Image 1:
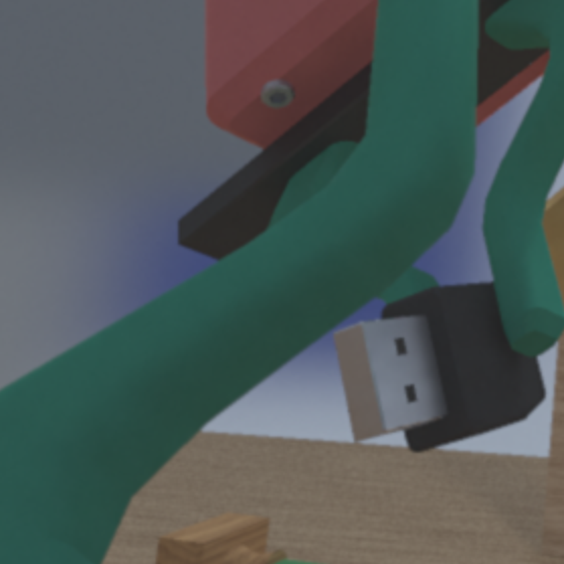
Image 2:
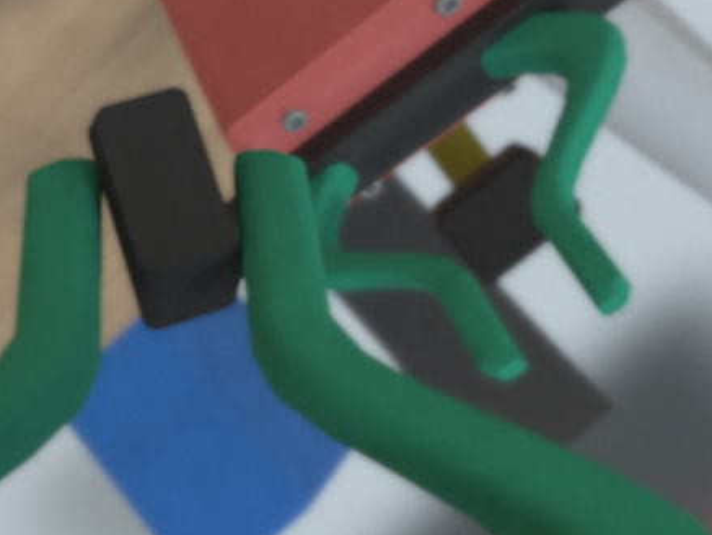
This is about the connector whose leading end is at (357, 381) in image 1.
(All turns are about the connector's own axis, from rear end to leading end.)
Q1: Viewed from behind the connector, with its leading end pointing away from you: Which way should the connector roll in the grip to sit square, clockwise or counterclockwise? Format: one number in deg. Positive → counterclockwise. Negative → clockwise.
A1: -14
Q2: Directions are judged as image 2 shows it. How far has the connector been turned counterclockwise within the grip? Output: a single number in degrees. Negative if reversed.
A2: +14
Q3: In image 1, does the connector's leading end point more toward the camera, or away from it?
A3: toward
